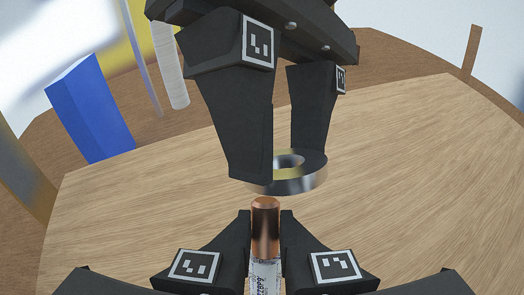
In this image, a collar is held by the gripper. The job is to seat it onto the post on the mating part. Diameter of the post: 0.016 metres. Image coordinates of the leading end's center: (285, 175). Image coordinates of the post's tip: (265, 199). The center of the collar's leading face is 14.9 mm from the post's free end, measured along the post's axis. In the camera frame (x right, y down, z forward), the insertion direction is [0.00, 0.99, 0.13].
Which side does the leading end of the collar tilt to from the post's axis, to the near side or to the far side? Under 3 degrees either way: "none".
far side
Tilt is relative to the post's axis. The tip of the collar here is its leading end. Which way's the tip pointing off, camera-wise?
Away from the camera.
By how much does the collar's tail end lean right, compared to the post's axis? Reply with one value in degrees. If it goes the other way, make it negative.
-7
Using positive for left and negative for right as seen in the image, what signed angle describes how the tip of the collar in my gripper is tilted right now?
-7°
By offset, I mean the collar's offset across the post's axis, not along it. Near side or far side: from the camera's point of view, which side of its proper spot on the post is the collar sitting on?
Near side
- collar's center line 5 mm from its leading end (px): (284, 166)
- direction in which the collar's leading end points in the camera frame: [0.13, 0.95, 0.27]
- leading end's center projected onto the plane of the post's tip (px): (284, 203)
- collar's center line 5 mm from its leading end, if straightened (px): (285, 166)
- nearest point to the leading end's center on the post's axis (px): (265, 173)
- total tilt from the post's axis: 12 degrees
